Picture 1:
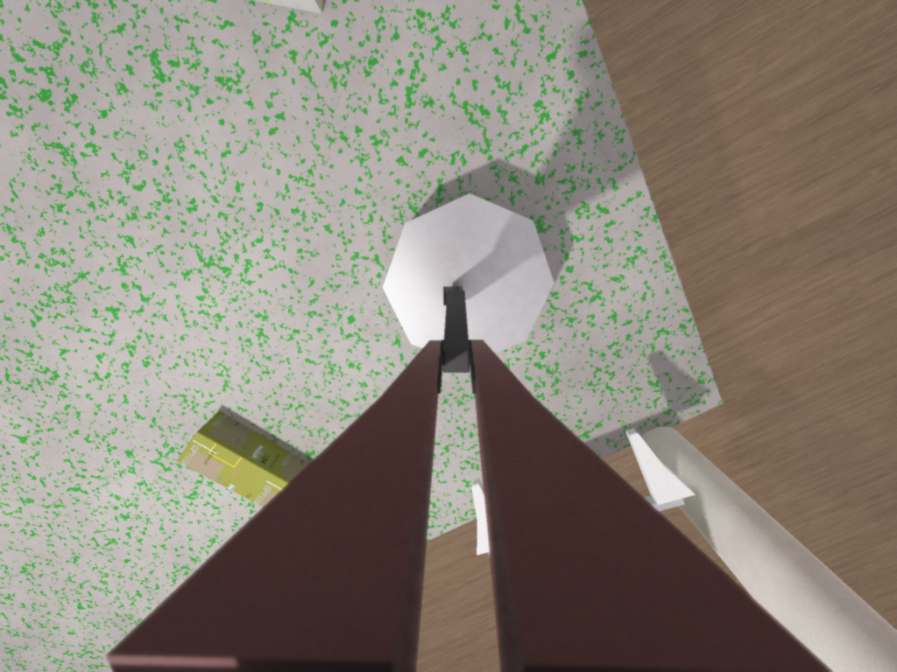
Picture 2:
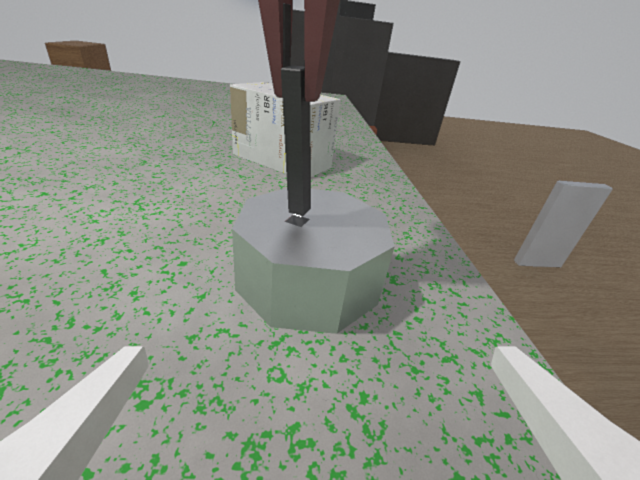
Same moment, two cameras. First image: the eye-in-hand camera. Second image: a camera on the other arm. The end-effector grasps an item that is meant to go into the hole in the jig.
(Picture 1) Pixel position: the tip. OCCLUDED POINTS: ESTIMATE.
(455, 298)

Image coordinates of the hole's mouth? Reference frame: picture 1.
(453, 295)

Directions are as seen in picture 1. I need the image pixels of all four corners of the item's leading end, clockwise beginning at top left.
(448, 290), (463, 290), (463, 305), (448, 305)

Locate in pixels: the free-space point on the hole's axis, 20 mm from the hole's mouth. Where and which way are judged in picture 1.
(455, 303)

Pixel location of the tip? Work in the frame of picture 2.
(299, 211)

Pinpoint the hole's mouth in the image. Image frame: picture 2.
(297, 220)

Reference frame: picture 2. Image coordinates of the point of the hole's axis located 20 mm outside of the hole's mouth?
(299, 192)

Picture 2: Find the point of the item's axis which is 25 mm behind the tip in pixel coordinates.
(298, 174)

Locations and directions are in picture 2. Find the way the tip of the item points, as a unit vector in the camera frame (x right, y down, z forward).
[-0.01, 0.81, 0.59]

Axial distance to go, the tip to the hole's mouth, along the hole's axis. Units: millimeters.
7.1 mm

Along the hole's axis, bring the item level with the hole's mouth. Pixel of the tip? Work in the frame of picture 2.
(299, 220)

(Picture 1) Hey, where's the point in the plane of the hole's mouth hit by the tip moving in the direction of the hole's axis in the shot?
(455, 295)

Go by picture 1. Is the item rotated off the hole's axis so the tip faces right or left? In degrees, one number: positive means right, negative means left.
4

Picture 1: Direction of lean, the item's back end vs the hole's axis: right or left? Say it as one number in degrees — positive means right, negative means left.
-4

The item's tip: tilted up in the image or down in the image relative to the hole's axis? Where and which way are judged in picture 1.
Up

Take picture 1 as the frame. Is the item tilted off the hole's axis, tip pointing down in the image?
No
